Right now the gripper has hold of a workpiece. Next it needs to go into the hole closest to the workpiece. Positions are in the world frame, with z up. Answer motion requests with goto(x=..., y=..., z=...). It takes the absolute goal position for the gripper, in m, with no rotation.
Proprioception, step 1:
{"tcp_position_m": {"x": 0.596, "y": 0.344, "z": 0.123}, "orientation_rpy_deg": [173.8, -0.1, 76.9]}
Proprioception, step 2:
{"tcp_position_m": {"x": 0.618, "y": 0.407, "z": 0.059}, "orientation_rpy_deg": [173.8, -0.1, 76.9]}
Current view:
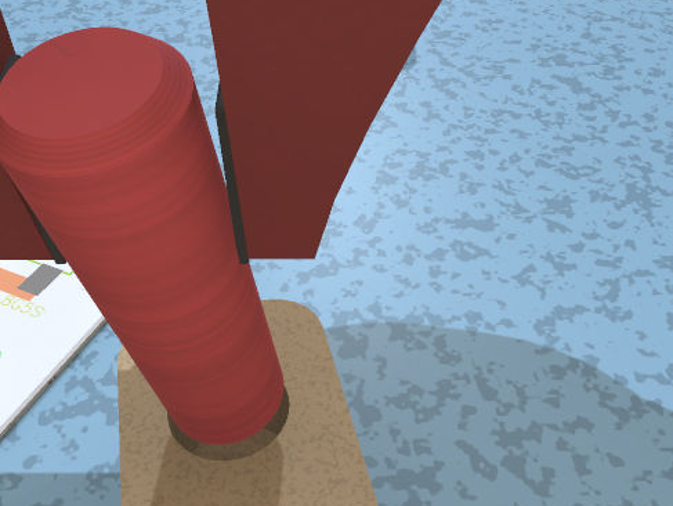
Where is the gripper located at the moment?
{"x": 0.618, "y": 0.407, "z": 0.059}
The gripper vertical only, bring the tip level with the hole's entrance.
goto(x=0.618, y=0.407, z=0.056)
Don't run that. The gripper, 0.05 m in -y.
goto(x=0.618, y=0.357, z=0.059)
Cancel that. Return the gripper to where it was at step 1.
goto(x=0.596, y=0.344, z=0.123)
